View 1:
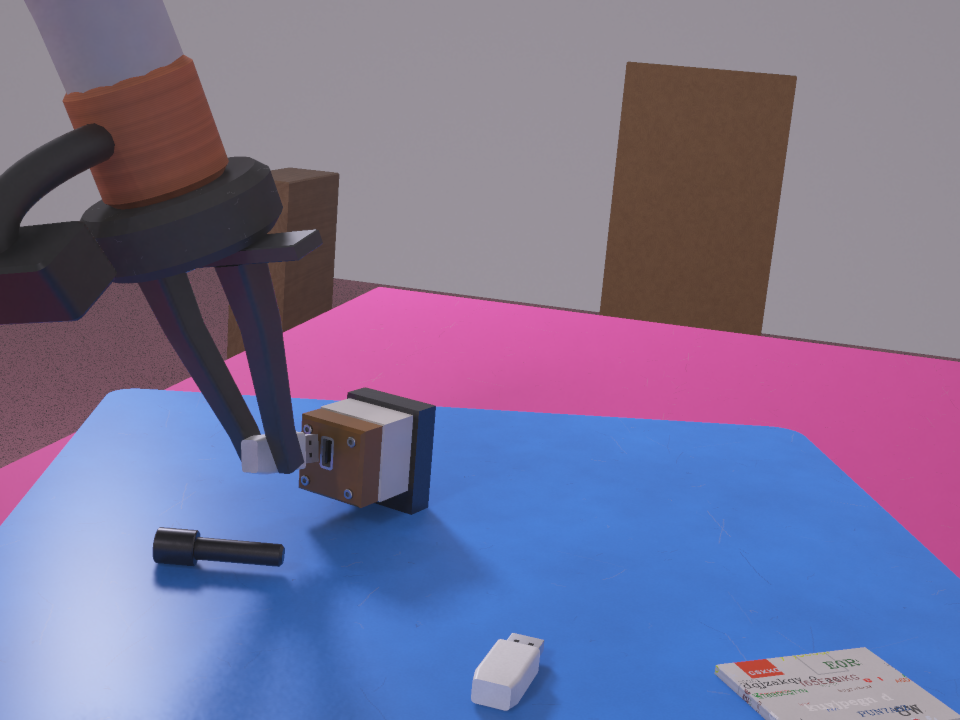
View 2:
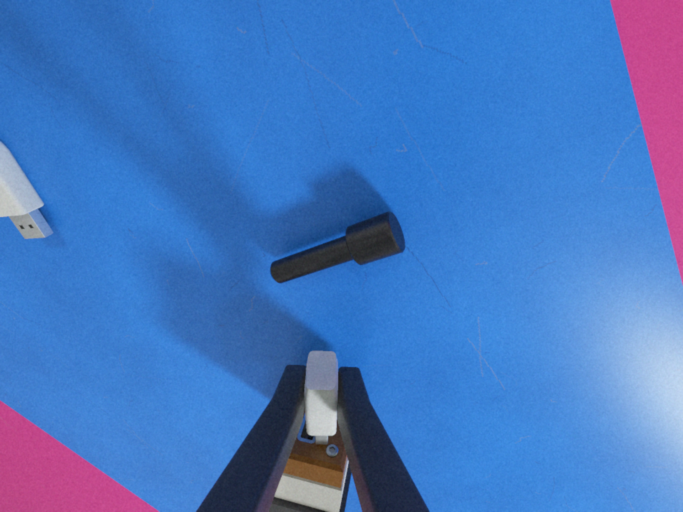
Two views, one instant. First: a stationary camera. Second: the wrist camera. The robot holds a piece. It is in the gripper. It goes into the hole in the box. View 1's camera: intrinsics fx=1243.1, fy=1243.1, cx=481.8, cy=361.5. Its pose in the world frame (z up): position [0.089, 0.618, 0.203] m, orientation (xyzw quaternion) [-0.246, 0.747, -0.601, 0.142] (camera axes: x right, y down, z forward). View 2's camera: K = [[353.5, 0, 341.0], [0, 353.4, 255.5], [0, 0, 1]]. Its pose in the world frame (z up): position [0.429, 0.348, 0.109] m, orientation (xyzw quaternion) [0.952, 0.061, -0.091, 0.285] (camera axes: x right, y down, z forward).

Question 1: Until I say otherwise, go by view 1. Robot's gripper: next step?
Swing the piece's back end 7° toward the bottom of the picture and 4° away from the viewer, pivoting on its leading end. Twist it 12° clockwise, as seen from its back end. Move the piece 3.9 mm toward the bottom of the picture and 3.7 mm toward the viewer. Then push it straight in.
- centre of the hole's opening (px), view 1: (326, 453)
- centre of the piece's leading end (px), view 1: (314, 447)
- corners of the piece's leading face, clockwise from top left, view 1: (310, 433), (318, 433), (319, 461), (311, 461)
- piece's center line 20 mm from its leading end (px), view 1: (284, 451)
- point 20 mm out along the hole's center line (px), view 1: (296, 463)
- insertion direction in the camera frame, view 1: [0.54, -0.16, 0.83]
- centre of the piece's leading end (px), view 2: (322, 427)
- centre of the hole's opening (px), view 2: (310, 424)
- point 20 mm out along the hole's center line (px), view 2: (311, 392)
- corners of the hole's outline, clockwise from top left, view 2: (309, 408), (320, 411), (312, 440), (300, 437)
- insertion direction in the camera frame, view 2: [-0.07, 0.83, 0.55]
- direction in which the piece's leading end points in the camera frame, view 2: [-0.03, 0.75, 0.66]
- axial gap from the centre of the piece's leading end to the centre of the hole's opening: 2.2 mm
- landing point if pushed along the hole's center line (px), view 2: (322, 431)
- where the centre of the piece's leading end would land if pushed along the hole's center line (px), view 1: (318, 446)
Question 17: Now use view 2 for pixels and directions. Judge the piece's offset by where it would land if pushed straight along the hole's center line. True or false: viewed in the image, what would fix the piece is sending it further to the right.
False
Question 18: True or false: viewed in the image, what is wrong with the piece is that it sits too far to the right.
True
